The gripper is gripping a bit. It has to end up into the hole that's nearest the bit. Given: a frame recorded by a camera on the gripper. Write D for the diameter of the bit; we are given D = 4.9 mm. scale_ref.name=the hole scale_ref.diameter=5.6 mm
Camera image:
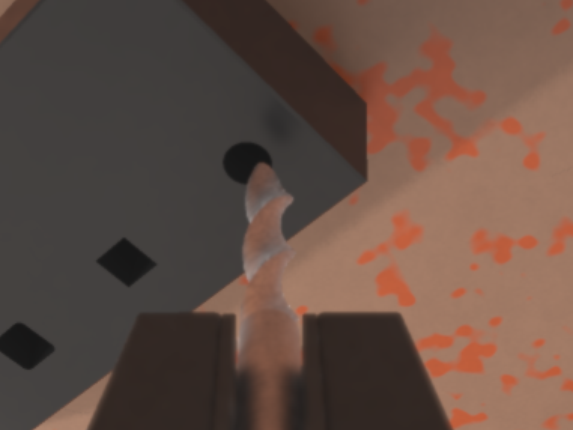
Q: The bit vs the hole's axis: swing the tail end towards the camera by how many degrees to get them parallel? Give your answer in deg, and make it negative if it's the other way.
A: -10
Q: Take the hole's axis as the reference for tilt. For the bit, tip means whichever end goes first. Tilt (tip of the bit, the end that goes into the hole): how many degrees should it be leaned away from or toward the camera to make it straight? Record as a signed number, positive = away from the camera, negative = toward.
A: -10°
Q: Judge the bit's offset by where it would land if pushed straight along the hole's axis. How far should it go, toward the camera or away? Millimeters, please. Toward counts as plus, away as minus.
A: -1.6 mm
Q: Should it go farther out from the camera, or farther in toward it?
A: Farther out from the camera, 1.6 mm.
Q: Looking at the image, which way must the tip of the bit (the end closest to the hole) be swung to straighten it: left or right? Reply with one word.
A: right
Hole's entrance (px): (247, 163)
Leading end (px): (269, 182)
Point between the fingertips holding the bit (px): (269, 383)
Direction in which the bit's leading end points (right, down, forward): [0.02, -0.53, 0.85]
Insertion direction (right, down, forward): [0.08, -0.67, 0.74]
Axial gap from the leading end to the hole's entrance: 5.8 mm
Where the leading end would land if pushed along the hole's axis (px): (272, 154)
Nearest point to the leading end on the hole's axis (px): (243, 192)
